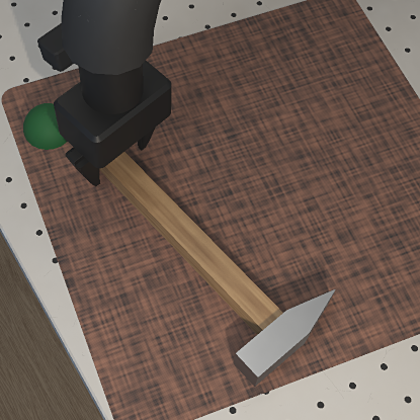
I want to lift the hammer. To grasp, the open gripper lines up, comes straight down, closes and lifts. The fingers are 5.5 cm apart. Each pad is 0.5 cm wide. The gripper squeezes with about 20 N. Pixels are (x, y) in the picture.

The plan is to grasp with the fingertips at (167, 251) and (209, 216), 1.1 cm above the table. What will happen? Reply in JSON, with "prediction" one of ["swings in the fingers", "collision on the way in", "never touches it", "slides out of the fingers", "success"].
{"prediction": "swings in the fingers"}
